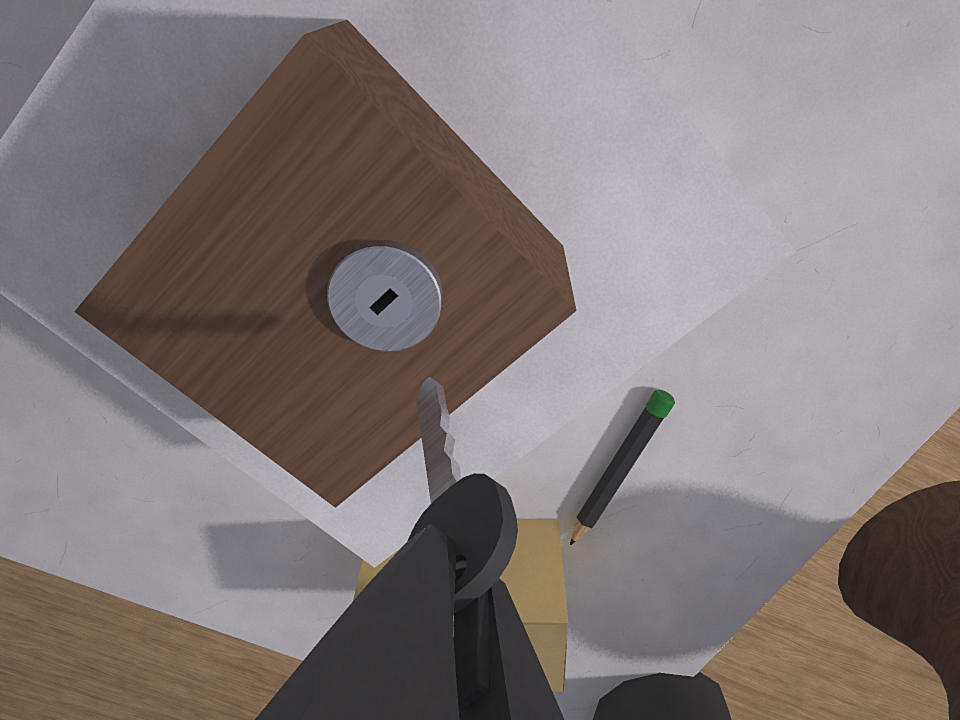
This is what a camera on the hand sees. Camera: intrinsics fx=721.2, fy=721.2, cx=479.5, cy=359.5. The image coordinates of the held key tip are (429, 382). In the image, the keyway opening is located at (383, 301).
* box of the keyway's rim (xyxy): [368, 287, 398, 315]
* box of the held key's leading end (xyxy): [422, 376, 436, 388]

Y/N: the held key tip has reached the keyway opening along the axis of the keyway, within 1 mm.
no
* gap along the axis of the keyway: 22 mm
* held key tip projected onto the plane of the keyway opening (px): (438, 331)
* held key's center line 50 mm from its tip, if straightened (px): (393, 581)
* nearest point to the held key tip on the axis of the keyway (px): (366, 349)

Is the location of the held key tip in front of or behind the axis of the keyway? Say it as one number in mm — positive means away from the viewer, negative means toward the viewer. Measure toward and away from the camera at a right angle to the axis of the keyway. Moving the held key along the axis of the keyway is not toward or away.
+3

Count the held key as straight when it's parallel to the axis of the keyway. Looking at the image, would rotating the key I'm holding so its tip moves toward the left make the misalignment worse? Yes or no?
Yes

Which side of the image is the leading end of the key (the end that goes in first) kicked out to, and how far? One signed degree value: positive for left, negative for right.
11°
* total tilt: 11 deg
